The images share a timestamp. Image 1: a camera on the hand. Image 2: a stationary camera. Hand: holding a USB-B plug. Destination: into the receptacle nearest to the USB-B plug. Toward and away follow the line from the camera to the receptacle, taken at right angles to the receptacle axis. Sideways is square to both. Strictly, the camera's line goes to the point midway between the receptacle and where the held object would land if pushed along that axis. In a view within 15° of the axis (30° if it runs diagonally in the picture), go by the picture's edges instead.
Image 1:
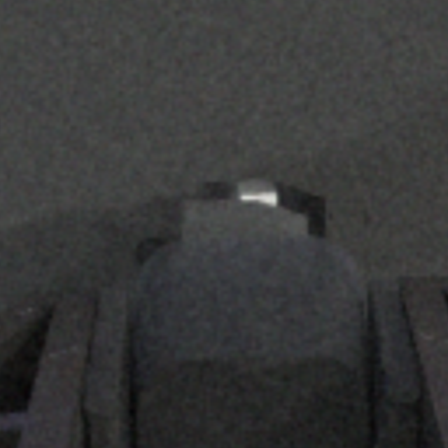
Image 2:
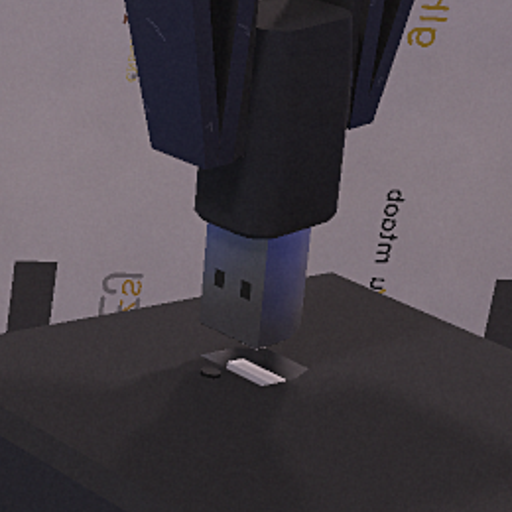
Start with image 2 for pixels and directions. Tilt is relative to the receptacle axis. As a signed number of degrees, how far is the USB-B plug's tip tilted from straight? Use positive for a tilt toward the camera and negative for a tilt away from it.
-4°

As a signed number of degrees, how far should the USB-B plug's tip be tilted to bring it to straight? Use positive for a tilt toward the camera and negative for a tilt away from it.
+4°

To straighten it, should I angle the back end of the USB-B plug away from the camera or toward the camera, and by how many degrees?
Away from the camera, 4 degrees

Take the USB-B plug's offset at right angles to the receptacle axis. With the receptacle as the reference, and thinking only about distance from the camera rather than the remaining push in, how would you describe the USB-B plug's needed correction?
Further from the camera

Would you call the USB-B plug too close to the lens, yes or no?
Yes

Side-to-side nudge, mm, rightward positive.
1.1 mm

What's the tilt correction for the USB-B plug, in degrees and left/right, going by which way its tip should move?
4° left

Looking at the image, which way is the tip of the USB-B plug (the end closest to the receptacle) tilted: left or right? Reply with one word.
right
